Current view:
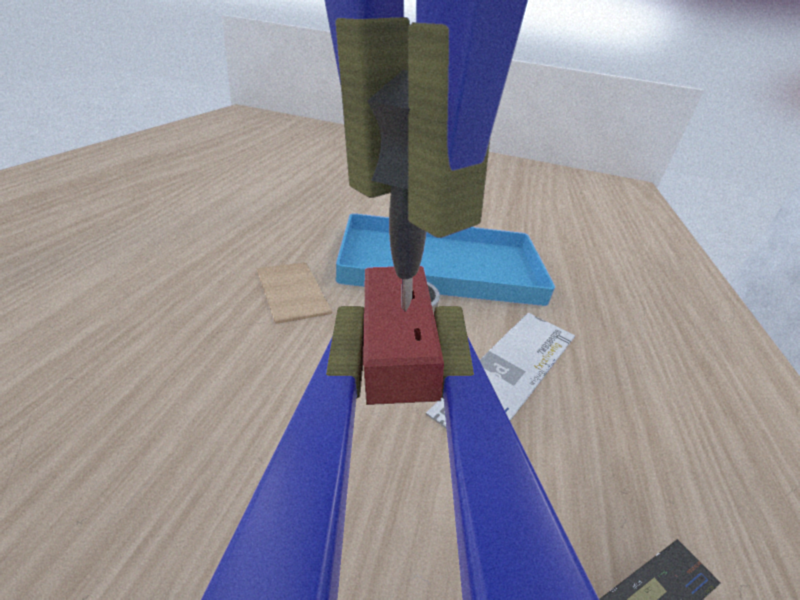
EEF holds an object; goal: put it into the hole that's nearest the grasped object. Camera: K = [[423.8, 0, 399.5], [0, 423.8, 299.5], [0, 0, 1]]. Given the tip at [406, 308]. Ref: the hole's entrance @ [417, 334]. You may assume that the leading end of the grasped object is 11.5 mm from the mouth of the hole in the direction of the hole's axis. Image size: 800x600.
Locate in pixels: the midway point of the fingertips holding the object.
[409, 203]
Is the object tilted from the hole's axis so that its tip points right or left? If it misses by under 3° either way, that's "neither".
neither
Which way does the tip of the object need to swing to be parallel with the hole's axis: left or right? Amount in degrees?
Right, 1°
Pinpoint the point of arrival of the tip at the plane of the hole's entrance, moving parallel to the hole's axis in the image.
[406, 340]
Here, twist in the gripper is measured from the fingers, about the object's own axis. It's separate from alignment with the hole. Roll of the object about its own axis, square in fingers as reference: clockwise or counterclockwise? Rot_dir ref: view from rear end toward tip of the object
Counterclockwise
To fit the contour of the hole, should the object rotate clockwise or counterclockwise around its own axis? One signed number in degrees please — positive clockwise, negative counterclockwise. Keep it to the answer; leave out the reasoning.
-27
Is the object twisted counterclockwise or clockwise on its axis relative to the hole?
Clockwise
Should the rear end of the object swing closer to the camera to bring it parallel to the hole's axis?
No
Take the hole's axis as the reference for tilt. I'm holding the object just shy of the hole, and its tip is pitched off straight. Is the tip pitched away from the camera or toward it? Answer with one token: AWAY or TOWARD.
AWAY
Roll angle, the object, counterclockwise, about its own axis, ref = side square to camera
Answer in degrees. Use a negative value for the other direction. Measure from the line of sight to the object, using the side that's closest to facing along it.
-22
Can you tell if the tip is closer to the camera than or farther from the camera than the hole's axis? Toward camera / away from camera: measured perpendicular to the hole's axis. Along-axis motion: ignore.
Closer
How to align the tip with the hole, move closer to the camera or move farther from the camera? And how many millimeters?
Farther, 3 mm
